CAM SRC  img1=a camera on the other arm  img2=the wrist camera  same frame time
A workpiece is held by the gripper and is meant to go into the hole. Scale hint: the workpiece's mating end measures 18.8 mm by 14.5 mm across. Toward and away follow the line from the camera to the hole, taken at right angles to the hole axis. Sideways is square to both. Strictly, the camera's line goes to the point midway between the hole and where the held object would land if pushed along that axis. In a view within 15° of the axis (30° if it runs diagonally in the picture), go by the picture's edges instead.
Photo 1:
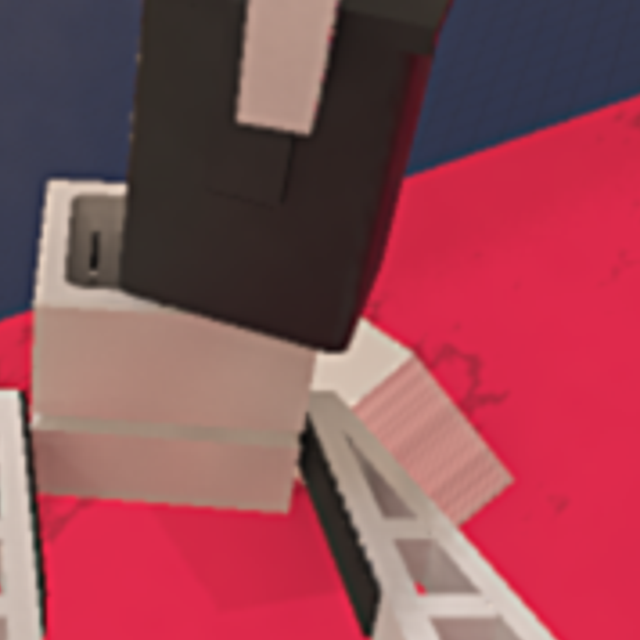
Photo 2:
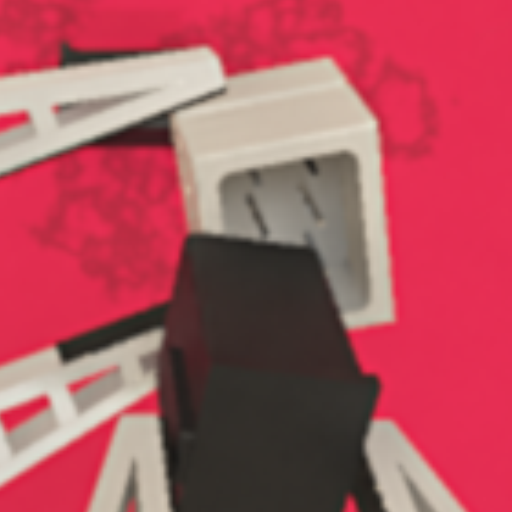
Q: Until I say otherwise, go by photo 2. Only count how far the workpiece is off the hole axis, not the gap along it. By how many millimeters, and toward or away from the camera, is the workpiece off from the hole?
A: 3.9 mm away from the camera.
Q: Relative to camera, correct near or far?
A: Near
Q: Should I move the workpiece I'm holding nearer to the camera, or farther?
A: I should move it nearer.
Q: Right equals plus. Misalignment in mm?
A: -8.9 mm
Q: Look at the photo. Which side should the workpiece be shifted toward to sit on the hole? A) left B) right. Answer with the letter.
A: B
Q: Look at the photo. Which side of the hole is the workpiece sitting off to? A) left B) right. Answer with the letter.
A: A
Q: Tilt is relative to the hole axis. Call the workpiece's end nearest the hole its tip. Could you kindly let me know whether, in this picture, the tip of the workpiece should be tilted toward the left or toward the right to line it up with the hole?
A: The tip should be tilted toward the left.
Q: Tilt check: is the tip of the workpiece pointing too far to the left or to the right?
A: right
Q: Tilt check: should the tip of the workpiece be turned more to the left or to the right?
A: left
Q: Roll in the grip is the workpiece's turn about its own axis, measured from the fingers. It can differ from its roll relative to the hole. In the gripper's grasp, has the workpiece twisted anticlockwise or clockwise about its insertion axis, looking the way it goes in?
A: Clockwise
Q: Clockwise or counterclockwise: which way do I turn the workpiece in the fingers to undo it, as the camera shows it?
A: counterclockwise
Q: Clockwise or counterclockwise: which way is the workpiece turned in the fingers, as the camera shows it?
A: clockwise
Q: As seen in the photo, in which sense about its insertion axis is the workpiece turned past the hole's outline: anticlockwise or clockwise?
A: clockwise
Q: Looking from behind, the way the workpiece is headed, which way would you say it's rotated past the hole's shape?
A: Clockwise.
